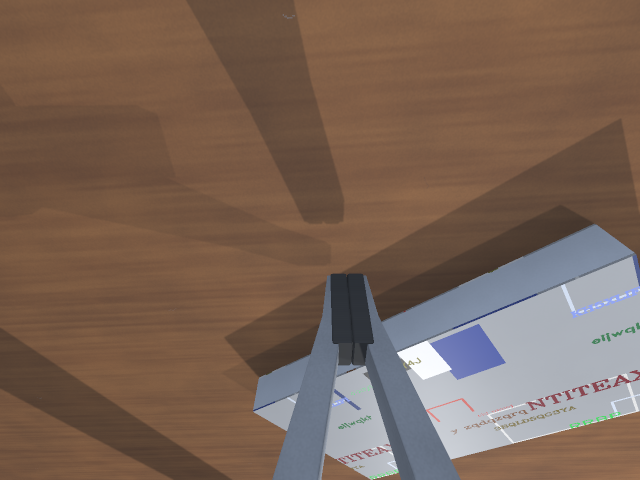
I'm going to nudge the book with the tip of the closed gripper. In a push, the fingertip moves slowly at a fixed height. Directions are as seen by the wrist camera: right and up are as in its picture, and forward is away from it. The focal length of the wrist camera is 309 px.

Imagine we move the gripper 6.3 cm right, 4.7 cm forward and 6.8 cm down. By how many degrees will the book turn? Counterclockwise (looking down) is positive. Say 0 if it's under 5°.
0

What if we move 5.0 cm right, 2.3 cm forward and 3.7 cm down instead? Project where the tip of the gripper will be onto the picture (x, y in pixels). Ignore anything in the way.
(438, 350)
